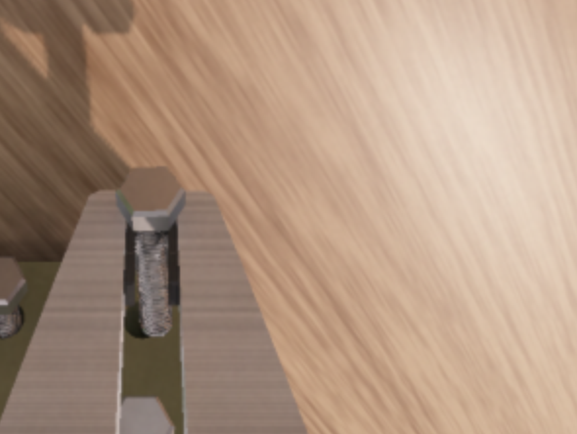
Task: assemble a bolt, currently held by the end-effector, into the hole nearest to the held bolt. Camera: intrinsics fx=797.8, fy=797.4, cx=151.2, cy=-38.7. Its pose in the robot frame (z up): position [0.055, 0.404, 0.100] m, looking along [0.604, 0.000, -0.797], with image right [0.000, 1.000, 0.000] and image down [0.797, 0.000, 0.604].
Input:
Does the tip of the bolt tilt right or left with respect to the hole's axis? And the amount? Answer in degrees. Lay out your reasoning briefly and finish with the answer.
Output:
Tip at (156,322)
30 mm back along its center line: (151,219)
If it were straight, that would be at (157,222)
The difference has a component of 5.4 px left
At about 6.29 px/mm, that's 5.4 / 6.29 = 0.9 mm
Its rear end leans asin(0.9 / 30) = 2° that way, so its tip points right
Answer: Right, 2°
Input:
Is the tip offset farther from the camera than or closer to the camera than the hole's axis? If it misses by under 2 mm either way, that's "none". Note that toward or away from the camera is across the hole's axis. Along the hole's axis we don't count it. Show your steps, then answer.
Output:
Tip at (156,322), hole at (142,319)
Gap along the axis ≈ 8.1 mm
Pushed straight in, it lands at (156,344)
Its miss has a component of 25.0 px closer to the camera
Scale that way ≈ 5.13 px/mm
Offset = 25.0 / 5.13 = 4.9 mm
Answer: Closer
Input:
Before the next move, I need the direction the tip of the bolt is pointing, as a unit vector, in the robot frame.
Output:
[1.00, 0.03, 0.02]
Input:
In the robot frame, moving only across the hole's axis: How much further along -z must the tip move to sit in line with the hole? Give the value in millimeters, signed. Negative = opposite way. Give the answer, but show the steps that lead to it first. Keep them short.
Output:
Move right ≈ -2.6 mm, along [0.00, 1.00, -0.01]
Move farther from the camera ≈ 4.9 mm, along [0.00, -0.01, -1.00]
z: -2.6 × -0.01 + 4.9 × -1.0 = -4.9 mm
Answer: 4.9
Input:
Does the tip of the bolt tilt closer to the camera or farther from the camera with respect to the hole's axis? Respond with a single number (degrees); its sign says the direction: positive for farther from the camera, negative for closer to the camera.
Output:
-1
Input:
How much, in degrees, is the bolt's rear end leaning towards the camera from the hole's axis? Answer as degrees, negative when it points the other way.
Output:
-1
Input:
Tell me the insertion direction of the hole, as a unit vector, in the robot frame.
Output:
[1.00, 0.00, 0.00]
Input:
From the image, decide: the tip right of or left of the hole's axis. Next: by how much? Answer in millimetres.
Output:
Right, 2.6 mm
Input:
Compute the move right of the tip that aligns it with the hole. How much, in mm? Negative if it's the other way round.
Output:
-2.6
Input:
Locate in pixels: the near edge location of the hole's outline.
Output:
(142,338)
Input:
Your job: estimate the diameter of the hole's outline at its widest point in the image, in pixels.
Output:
39 px
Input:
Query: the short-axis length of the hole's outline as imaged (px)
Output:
38 px
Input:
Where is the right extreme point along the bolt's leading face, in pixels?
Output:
(172,321)
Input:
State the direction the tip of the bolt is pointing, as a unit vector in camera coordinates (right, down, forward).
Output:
[0.03, 0.81, 0.59]
